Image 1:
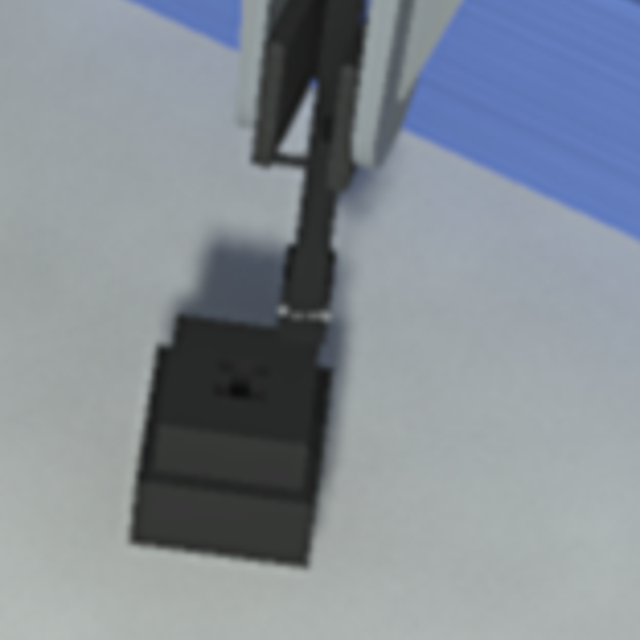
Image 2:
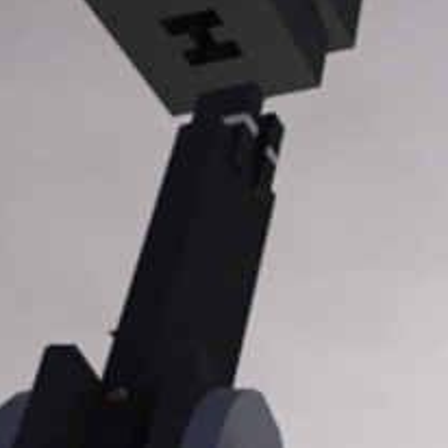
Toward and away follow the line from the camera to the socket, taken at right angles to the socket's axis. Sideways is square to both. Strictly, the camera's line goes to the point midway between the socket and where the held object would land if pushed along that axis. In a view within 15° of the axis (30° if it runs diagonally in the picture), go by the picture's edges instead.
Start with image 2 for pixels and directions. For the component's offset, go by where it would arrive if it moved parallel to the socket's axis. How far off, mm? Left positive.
-5 mm
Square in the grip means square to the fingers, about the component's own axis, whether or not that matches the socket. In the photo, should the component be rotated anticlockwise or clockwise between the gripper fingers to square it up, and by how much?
It should be rotated 15° clockwise between the fingers.
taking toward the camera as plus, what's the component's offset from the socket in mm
+3 mm
